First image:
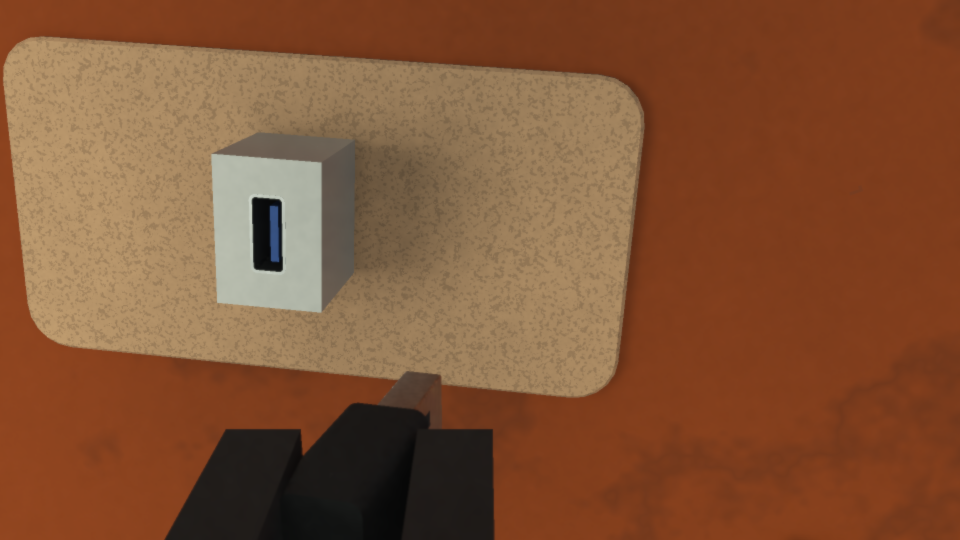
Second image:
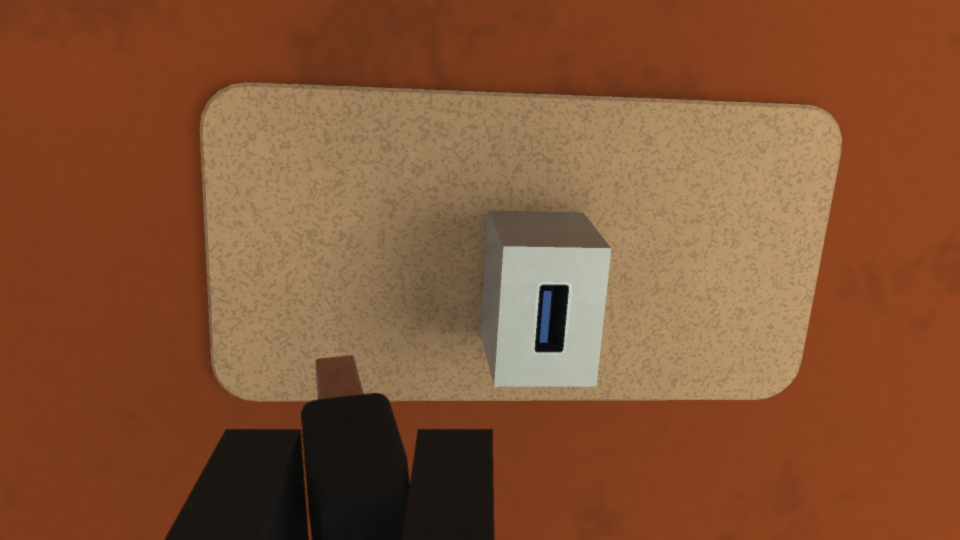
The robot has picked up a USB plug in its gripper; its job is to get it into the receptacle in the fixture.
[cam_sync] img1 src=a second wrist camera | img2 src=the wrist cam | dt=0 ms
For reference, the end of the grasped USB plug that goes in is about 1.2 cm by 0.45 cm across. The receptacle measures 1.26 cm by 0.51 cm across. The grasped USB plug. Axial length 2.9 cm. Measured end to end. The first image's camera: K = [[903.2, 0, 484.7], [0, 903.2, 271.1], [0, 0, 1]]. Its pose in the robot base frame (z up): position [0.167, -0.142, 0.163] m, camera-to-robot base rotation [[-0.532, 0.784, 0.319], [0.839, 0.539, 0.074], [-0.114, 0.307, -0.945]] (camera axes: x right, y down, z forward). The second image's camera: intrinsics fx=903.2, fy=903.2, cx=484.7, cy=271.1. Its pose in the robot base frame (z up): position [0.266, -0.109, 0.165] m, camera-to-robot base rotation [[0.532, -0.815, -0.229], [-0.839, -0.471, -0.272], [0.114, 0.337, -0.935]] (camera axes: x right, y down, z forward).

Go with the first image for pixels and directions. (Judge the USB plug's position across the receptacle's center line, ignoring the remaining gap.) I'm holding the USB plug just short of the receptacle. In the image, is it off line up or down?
down
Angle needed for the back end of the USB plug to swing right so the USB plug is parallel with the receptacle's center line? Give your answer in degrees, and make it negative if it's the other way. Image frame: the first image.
8
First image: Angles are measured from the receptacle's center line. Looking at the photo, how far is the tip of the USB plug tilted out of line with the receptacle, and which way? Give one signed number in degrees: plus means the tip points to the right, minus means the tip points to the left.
8°
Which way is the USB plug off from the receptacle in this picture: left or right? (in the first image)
right
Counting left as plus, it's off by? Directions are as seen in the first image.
-34.1 mm
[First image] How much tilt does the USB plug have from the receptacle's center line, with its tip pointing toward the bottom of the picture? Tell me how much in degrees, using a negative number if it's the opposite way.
1
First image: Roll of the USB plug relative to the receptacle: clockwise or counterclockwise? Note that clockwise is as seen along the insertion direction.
Counterclockwise
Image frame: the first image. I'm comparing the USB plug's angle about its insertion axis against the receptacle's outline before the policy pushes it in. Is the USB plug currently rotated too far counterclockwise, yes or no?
Yes.
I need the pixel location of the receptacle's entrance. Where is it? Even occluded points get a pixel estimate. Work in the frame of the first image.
(267, 234)
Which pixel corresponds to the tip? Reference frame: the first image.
(424, 418)
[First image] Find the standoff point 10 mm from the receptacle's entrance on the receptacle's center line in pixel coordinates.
(245, 252)
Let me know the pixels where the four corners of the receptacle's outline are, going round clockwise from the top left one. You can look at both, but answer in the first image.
(251, 196), (281, 199), (283, 272), (253, 269)
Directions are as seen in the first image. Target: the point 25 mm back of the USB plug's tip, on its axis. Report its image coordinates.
(342, 534)
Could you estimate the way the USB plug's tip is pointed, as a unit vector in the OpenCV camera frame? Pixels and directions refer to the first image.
[0.25, -0.28, 0.93]
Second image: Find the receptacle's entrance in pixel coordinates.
(551, 318)
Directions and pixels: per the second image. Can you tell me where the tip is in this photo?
(337, 401)
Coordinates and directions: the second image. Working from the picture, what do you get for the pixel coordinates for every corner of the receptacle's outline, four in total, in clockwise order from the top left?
(539, 284), (569, 284), (563, 352), (534, 352)
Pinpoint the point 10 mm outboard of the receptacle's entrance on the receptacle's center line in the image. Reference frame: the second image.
(562, 342)
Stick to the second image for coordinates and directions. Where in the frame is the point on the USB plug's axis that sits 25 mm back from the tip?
(363, 529)
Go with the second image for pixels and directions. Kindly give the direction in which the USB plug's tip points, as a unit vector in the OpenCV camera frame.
[-0.25, -0.35, 0.91]
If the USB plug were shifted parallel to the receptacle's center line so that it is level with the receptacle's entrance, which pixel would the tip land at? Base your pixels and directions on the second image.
(347, 275)
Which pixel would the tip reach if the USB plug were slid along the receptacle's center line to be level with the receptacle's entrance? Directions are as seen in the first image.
(471, 296)
